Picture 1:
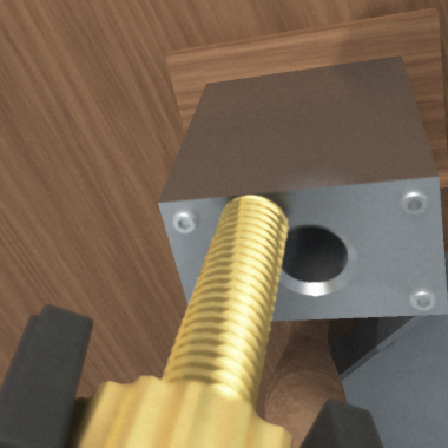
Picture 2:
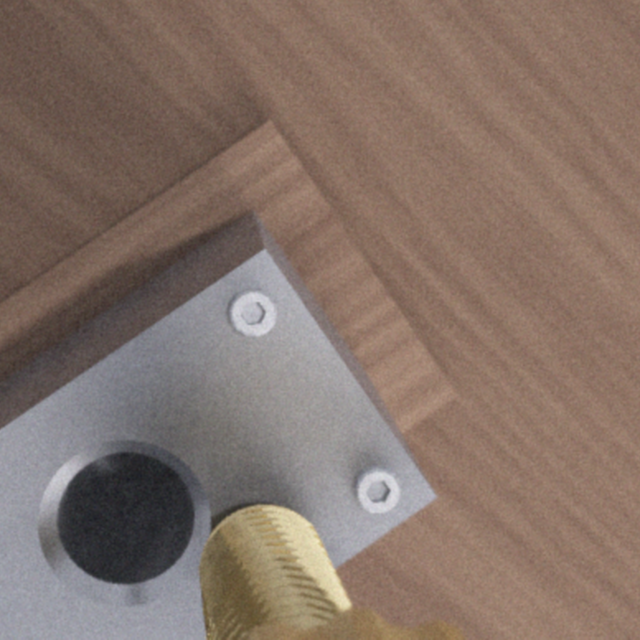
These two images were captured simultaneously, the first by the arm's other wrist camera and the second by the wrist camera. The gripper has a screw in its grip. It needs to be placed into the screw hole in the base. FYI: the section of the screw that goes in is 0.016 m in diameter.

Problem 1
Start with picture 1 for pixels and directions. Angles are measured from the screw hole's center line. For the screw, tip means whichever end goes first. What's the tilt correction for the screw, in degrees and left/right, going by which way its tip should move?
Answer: 3.6° left

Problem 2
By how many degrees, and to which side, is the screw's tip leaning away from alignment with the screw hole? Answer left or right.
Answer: 3.6 degrees, right

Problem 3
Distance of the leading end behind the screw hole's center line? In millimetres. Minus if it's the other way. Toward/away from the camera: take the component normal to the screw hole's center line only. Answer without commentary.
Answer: -10.7

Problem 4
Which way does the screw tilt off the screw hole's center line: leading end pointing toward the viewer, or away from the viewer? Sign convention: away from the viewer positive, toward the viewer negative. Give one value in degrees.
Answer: 0.9

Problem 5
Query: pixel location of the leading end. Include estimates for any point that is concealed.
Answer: [254, 223]

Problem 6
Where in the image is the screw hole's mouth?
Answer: [311, 260]

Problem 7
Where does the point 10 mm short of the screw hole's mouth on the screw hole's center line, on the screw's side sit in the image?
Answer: [310, 289]

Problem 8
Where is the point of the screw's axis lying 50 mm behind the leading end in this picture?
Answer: [206, 400]

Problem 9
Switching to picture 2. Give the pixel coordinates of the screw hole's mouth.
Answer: [124, 523]

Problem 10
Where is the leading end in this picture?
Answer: [262, 564]

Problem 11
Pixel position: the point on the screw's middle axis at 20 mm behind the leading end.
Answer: [279, 629]

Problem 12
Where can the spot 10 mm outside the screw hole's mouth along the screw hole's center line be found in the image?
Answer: [117, 551]

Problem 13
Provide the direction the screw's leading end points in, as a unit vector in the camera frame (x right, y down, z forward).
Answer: [-0.17, -0.08, 0.98]

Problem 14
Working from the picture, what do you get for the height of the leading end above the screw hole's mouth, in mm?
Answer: 2.2 mm

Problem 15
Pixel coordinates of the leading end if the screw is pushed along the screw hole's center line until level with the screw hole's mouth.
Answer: [262, 558]

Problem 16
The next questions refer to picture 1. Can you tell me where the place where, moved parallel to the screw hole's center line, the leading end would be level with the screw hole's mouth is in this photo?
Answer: [255, 217]
